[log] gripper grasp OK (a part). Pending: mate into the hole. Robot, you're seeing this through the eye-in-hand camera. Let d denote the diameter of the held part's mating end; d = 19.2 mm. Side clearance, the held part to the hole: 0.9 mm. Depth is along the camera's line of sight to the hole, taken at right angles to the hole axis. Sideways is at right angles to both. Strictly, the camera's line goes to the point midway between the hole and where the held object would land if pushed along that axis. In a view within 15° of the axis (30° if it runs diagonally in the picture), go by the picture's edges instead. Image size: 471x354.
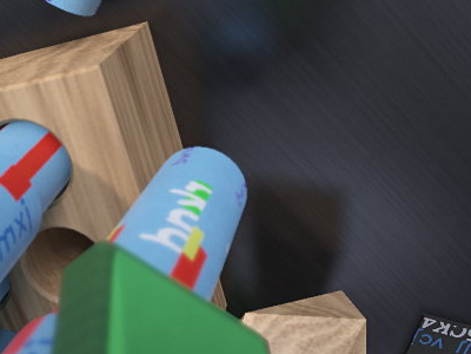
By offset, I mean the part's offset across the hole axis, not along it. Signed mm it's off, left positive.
-20 mm
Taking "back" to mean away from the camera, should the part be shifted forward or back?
back
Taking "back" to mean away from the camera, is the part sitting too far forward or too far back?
too far forward
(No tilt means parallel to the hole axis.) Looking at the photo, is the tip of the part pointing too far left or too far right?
It's pointing too far right.
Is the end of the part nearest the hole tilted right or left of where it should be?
right
